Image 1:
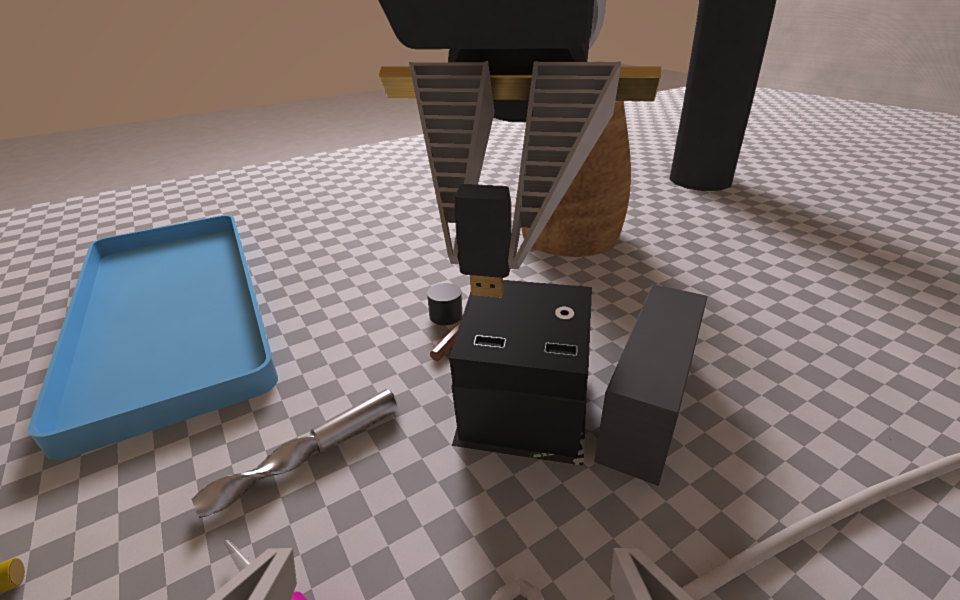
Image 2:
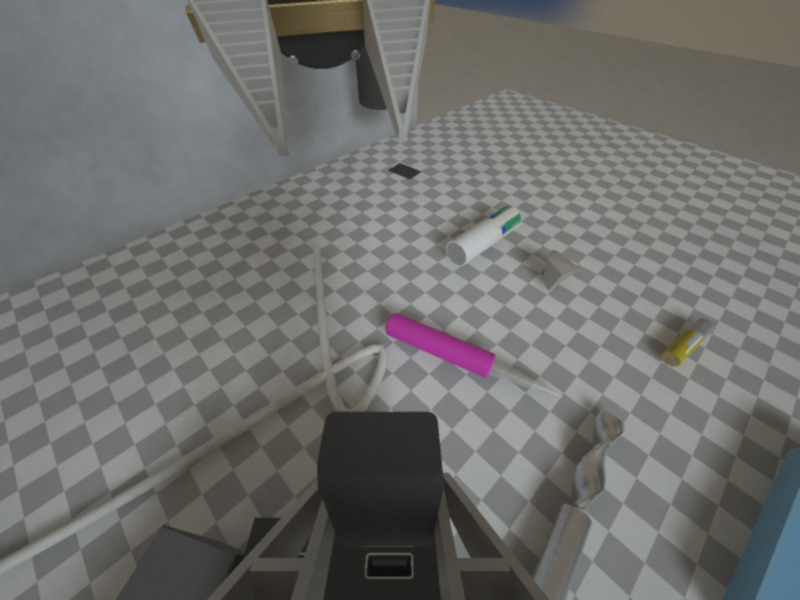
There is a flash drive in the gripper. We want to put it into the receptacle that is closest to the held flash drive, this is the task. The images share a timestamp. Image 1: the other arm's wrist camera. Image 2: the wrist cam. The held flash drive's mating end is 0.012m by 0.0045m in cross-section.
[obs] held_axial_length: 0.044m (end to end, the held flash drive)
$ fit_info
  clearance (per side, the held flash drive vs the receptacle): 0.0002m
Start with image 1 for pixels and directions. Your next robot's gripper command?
It's lined up and straight, so guide it straight in.
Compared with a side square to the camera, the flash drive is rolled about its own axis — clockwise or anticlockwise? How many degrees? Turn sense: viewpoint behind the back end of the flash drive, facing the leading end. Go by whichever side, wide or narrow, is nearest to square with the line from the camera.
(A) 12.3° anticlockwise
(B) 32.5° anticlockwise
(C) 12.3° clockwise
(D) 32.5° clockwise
C
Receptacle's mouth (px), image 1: [489, 341]
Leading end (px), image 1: [487, 293]
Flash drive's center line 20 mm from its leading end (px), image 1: [485, 250]
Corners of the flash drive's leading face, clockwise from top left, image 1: [473, 288], [503, 290], [501, 298], [470, 295]
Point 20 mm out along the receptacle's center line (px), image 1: [488, 306]
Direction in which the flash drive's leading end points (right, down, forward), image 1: [0.06, 0.75, 0.65]
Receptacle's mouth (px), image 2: [389, 565]
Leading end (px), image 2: [387, 535]
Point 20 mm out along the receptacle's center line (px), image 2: [387, 544]
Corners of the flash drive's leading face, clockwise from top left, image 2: [361, 523], [413, 523], [414, 547], [359, 547]
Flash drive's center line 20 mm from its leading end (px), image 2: [385, 502]
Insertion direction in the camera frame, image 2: [0.00, 0.76, 0.65]
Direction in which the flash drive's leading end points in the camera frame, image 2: [0.00, 0.76, 0.66]
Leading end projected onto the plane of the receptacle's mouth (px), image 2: [389, 564]
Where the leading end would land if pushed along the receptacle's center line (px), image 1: [489, 341]
